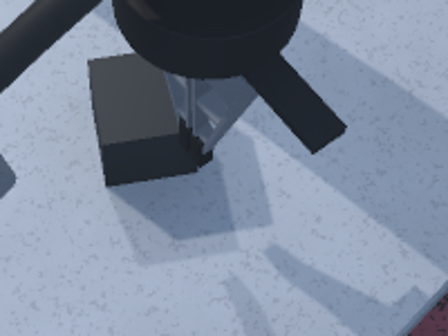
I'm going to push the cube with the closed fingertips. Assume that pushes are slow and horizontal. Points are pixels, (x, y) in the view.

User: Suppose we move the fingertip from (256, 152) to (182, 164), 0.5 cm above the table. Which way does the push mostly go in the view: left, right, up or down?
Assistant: left

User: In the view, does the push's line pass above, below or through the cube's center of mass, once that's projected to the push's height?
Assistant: Below it

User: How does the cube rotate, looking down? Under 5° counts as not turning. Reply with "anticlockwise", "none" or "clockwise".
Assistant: clockwise
